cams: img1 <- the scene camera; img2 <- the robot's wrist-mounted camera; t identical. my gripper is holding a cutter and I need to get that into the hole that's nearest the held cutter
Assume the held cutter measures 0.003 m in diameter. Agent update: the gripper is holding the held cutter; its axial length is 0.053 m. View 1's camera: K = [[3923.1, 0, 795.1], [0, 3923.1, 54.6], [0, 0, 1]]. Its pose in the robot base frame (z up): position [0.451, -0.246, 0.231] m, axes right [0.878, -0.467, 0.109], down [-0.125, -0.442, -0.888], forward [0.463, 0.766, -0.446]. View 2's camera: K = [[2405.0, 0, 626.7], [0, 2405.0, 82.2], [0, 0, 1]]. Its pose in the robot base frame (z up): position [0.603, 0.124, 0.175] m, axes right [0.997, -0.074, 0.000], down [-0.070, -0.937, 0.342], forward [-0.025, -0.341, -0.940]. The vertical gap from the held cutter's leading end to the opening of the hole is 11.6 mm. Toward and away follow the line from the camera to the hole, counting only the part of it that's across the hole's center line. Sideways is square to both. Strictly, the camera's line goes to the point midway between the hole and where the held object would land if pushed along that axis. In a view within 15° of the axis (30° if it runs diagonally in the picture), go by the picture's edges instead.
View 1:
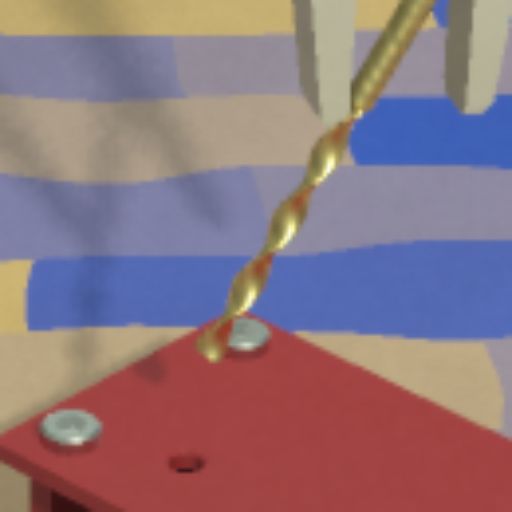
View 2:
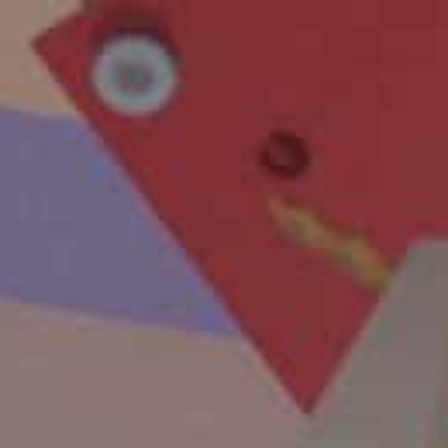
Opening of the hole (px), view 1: [185, 461]
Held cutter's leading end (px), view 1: [206, 354]
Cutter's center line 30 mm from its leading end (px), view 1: [362, 95]
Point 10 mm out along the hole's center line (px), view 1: [190, 375]
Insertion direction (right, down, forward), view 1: [-0.11, 0.89, 0.45]
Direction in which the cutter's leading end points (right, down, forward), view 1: [-0.52, 0.85, 0.10]
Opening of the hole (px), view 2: [283, 154]
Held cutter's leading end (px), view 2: [286, 206]
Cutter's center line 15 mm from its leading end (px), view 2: [381, 268]
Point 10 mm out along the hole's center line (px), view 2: [263, 209]
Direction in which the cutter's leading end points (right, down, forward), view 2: [-0.51, -0.21, 0.84]
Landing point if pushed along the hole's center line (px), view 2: [308, 143]
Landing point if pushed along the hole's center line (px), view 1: [201, 454]
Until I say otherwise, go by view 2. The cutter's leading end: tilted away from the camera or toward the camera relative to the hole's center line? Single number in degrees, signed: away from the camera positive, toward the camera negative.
17
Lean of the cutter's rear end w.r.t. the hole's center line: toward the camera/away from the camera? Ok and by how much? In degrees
Toward, 17 degrees
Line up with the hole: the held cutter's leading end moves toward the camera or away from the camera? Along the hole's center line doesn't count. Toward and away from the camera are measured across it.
Away
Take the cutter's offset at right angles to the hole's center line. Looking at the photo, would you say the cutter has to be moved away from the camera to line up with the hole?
Yes
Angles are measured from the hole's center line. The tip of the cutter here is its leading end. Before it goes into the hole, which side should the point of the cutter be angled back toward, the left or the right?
It should be angled back toward the right.
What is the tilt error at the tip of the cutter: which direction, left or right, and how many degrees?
Left, 26°
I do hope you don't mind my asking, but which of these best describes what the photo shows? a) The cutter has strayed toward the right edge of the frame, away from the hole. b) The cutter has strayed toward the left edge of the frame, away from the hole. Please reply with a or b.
a
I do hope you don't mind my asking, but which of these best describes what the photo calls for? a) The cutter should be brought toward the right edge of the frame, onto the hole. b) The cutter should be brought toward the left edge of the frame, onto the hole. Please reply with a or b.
b
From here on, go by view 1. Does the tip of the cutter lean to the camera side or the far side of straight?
It leans to the camera side, by 16°.
